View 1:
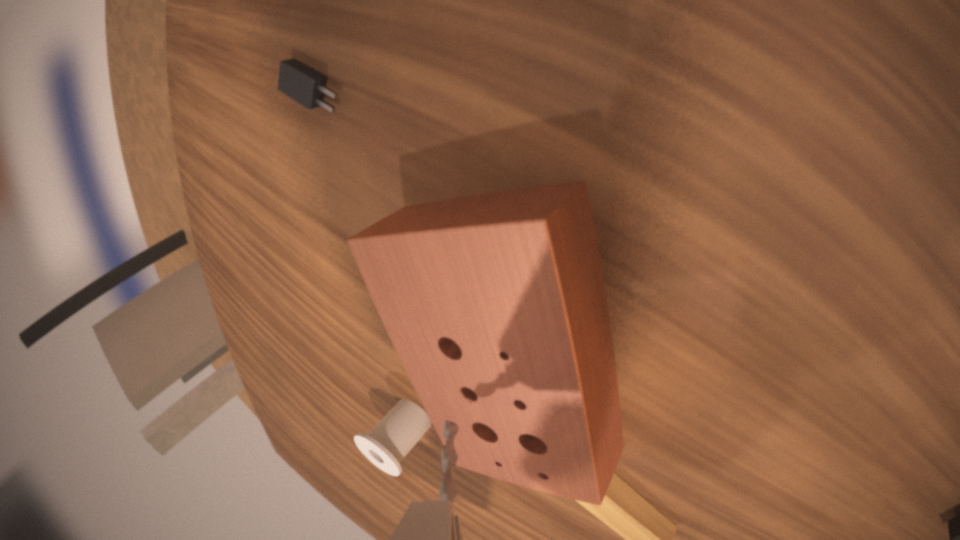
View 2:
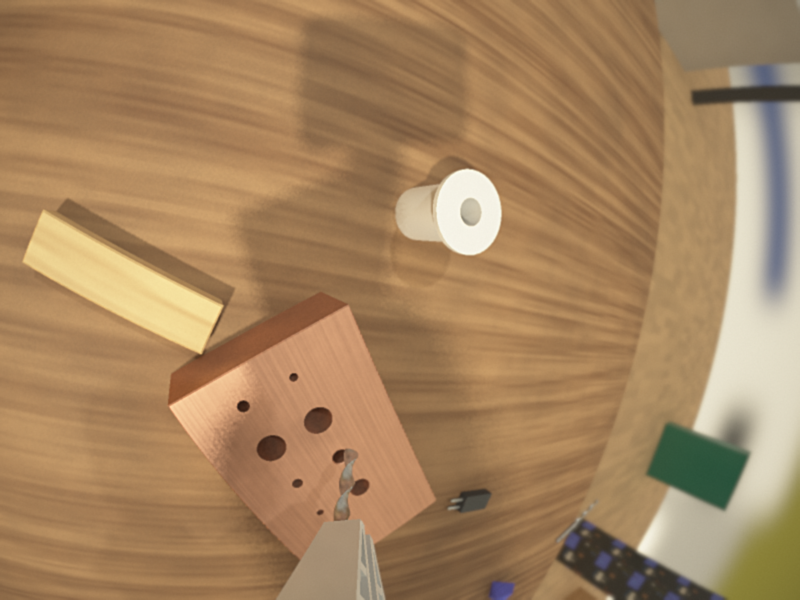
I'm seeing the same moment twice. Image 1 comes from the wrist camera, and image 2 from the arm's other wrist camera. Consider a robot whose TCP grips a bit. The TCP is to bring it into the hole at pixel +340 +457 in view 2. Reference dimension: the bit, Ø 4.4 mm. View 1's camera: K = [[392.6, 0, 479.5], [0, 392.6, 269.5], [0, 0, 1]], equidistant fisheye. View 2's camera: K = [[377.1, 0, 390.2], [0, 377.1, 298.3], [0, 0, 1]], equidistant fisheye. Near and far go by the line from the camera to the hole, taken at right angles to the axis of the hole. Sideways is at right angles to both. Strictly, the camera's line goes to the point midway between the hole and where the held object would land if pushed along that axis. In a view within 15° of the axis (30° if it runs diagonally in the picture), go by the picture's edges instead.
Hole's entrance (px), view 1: (468, 394)
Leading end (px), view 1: (451, 424)
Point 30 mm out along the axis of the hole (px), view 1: (404, 472)
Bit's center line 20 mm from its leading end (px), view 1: (448, 479)
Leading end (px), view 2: (351, 451)
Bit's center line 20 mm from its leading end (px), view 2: (343, 502)
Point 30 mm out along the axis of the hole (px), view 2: (384, 511)
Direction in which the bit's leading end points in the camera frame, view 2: [0.03, -0.38, 0.93]
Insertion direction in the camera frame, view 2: [-0.49, -0.17, 0.86]
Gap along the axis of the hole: 7.6 mm
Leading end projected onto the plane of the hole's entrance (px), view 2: (342, 439)
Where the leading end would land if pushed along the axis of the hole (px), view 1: (465, 406)

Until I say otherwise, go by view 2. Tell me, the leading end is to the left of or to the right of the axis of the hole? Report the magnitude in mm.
Right, 3.9 mm

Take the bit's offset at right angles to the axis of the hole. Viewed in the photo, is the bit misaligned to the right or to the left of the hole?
Right

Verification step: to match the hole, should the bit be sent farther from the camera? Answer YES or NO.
YES

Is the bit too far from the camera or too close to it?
Too close to the camera, by 5.3 mm.

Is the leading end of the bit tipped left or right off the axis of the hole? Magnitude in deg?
Right, 33 degrees
